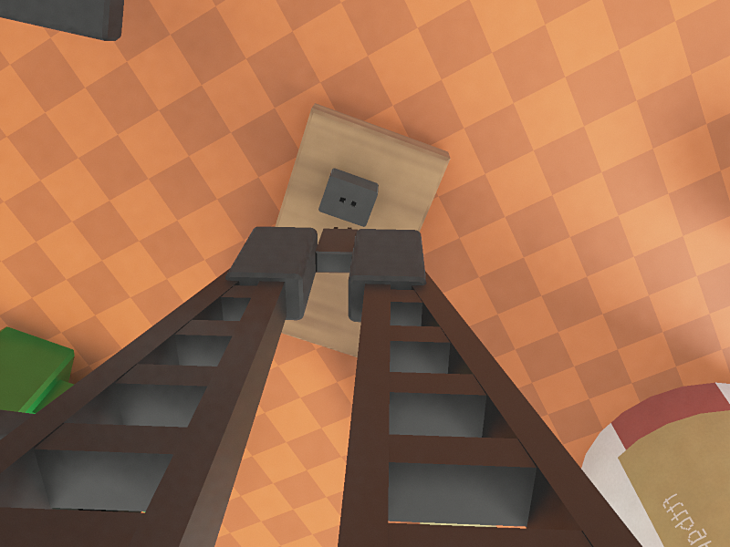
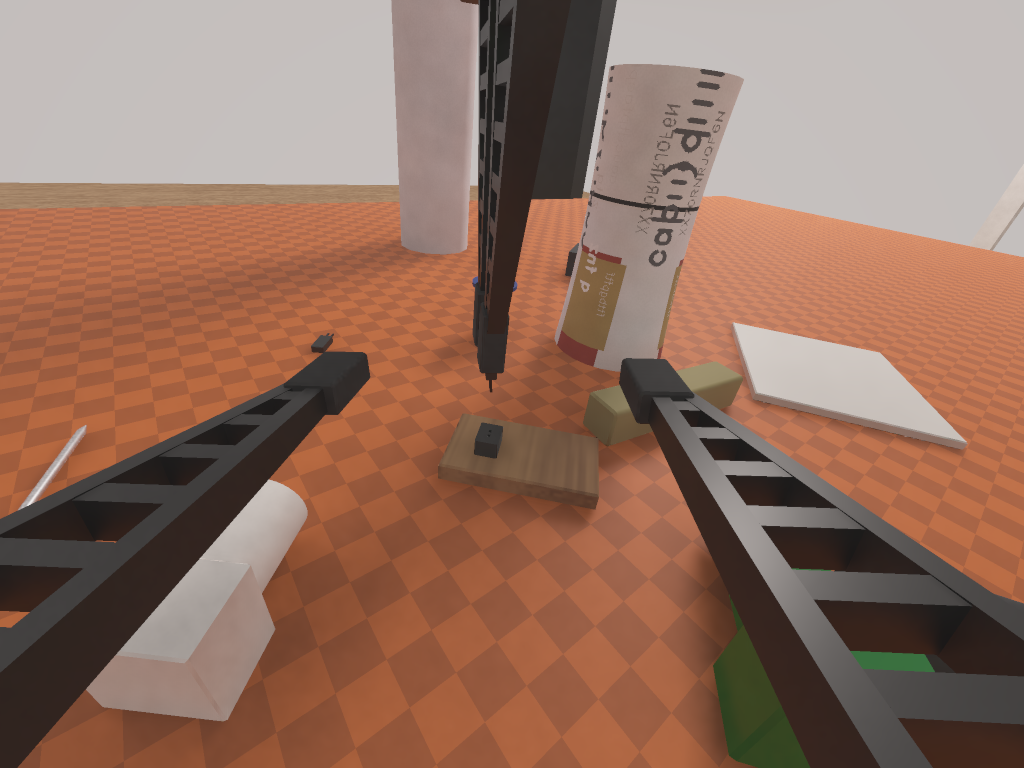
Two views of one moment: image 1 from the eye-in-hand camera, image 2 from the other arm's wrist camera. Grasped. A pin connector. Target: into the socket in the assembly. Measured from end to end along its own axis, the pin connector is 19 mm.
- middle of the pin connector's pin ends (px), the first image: (342, 229)
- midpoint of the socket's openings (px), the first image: (347, 202)
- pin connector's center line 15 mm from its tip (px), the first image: (336, 255)
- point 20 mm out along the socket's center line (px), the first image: (340, 236)
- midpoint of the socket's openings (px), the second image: (489, 433)
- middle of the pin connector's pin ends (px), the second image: (490, 389)
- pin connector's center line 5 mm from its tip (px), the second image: (490, 377)
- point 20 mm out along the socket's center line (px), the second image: (493, 387)
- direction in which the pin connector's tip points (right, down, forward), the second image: [-0.02, 0.84, 0.54]
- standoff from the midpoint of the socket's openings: 19 mm
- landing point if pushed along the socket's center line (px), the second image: (486, 432)
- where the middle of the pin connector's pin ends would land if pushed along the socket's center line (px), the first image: (349, 197)
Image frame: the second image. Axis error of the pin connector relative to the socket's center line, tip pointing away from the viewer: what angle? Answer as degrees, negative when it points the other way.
0
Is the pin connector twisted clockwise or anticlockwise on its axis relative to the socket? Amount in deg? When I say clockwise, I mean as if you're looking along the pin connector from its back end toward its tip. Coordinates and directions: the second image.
anticlockwise, 19°
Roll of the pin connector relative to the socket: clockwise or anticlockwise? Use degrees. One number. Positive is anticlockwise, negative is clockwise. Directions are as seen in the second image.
19
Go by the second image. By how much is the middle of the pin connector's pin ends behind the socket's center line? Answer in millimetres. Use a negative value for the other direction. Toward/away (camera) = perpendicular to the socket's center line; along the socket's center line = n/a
0
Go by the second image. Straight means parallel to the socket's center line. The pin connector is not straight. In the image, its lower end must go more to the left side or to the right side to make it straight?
left
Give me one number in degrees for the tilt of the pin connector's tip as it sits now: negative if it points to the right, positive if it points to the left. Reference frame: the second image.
-5°
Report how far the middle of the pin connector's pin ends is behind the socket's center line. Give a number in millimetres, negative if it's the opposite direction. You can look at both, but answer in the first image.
-1
